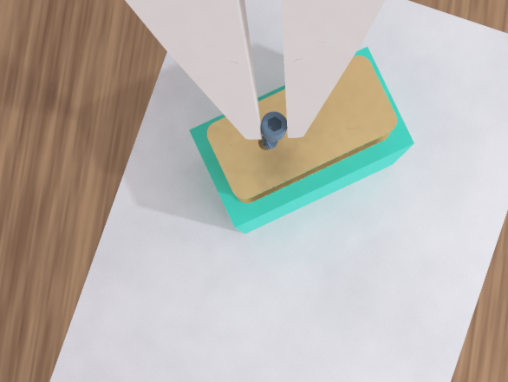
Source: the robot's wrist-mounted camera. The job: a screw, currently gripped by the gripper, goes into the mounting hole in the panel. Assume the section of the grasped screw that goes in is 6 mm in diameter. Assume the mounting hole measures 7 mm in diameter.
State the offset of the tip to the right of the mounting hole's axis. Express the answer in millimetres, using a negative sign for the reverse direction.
+2.2
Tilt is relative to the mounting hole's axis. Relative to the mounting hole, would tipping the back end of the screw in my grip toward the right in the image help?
No
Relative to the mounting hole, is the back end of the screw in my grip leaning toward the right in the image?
Yes
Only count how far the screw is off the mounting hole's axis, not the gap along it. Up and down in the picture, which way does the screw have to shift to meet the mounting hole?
Up
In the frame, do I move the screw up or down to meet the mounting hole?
up
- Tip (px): [269, 142]
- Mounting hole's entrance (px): [266, 142]
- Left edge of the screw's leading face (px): [262, 141]
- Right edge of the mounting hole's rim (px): [274, 142]
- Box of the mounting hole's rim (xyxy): [258, 133, 274, 150]
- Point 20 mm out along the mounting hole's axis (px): [263, 128]
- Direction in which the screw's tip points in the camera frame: [-0.12, 0.03, 0.99]
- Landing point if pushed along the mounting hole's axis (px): [271, 150]
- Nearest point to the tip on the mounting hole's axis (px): [264, 132]
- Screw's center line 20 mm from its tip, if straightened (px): [266, 127]
